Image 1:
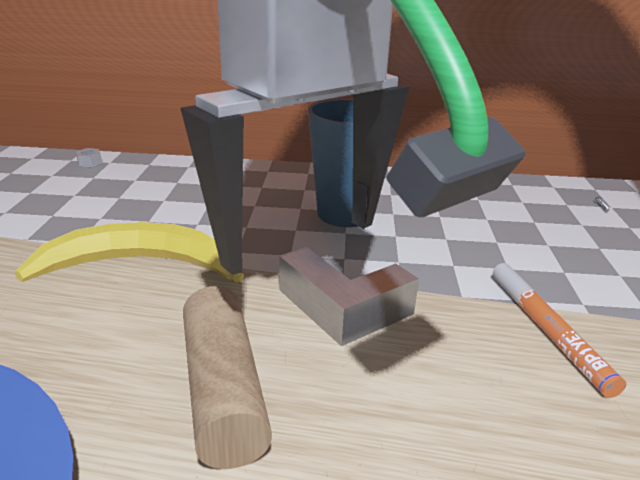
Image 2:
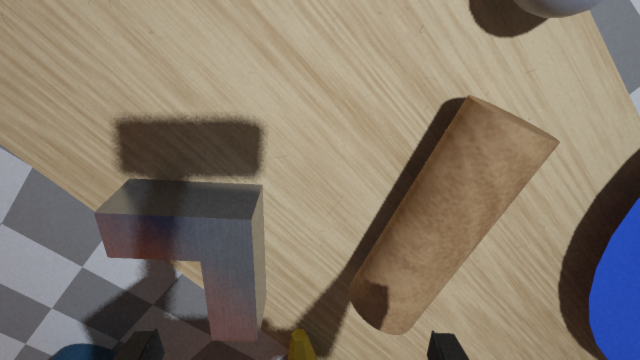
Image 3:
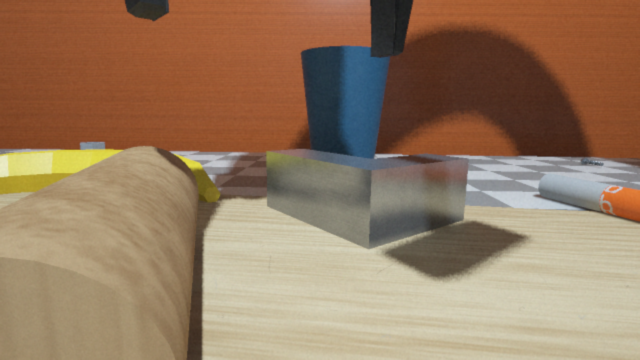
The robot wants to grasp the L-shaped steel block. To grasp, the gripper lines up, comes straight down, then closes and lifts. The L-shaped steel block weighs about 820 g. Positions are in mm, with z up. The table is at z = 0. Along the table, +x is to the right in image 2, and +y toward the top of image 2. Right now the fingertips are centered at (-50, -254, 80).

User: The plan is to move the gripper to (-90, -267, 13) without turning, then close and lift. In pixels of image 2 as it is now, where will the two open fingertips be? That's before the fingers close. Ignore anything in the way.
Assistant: (143, 248) and (318, 249)

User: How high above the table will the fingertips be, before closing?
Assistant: 13 mm

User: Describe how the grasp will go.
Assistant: It's held firmly, and lifts cleanly.

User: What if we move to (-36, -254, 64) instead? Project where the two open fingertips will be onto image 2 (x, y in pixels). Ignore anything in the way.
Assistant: (213, 305) and (454, 307)

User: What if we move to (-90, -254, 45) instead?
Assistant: (102, 271) and (316, 272)
